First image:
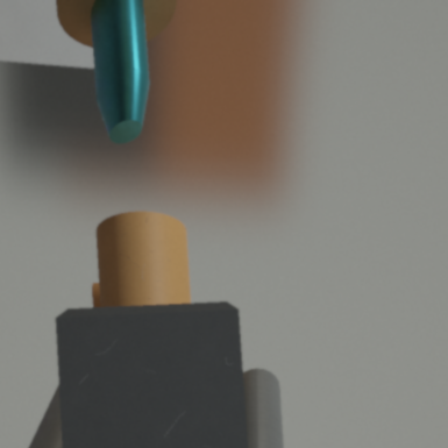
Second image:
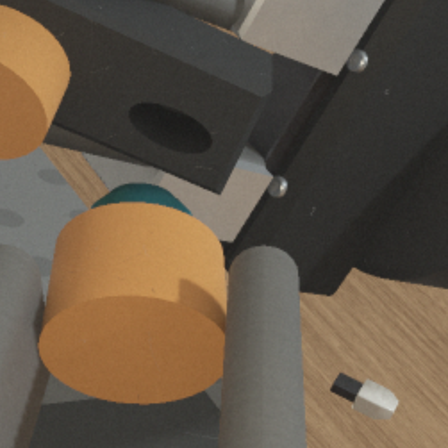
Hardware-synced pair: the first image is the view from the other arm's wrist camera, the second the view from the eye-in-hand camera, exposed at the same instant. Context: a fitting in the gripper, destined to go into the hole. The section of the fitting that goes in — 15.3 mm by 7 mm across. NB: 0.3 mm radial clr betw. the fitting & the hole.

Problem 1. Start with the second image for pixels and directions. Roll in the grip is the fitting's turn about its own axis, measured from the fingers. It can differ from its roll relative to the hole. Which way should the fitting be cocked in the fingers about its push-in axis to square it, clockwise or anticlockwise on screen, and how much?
anticlockwise, 8°

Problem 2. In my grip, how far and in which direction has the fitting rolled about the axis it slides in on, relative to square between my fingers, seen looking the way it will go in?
8° clockwise

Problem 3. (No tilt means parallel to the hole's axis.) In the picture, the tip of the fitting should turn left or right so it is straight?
right

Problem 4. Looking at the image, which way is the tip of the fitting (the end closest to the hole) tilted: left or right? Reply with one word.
left

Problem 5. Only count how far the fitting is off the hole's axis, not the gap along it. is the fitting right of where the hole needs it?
no

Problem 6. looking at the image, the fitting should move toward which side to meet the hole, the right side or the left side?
the right side

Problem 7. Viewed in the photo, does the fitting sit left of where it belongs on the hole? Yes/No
Yes

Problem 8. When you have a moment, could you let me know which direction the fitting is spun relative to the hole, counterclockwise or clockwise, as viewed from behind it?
Counterclockwise
